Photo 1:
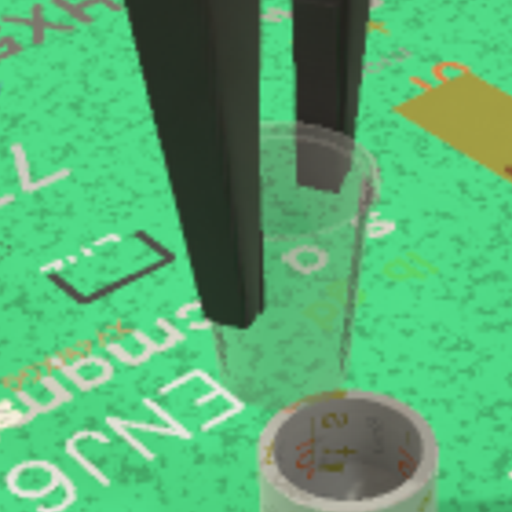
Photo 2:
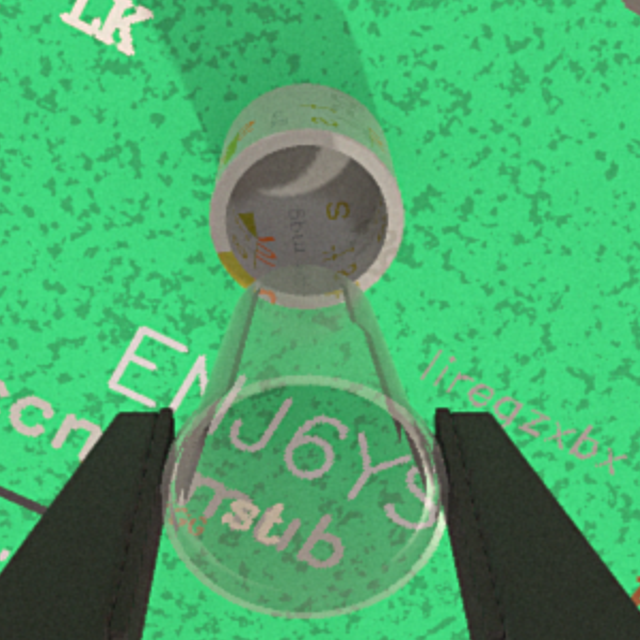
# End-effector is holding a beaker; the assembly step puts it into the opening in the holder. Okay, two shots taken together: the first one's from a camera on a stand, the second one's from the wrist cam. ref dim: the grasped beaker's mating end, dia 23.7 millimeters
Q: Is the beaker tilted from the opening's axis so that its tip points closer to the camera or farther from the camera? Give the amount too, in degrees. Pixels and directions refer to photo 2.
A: 0 deg
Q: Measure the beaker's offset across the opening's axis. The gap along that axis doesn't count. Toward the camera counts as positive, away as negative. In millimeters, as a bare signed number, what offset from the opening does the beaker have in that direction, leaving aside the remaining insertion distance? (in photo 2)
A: -12.5
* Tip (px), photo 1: [283, 367]
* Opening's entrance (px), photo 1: [347, 447]
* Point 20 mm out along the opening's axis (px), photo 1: [347, 365]
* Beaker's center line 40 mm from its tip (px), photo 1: [278, 188]
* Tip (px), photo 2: [303, 332]
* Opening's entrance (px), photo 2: [306, 222]
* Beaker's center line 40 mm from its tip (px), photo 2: [304, 491]
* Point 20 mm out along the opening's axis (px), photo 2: [307, 273]
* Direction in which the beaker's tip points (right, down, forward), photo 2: [0.00, -0.30, 0.95]
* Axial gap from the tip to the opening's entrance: 15.4 mm
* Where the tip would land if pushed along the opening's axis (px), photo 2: [303, 288]
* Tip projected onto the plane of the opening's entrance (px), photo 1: [285, 429]
